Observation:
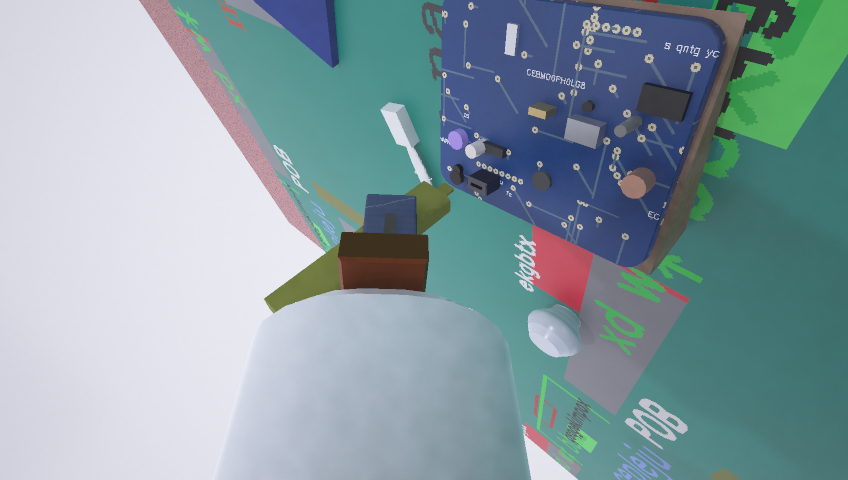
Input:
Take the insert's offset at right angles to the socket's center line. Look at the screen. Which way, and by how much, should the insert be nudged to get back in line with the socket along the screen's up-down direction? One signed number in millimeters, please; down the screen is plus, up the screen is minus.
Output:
+4 mm
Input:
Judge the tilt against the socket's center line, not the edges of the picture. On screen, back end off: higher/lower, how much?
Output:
Lower, 8.0°
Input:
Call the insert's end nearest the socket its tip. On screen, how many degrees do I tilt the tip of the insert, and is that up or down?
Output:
8.0°, down
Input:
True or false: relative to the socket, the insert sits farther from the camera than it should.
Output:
True
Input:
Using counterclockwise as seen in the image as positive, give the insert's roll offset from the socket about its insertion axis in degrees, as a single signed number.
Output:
-9.3
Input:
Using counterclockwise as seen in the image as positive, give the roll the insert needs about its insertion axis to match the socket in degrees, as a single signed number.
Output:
9.3
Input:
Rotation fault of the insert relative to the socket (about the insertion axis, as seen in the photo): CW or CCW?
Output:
CW
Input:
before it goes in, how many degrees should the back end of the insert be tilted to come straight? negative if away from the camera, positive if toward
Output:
+8.2°
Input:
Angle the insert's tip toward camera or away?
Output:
away
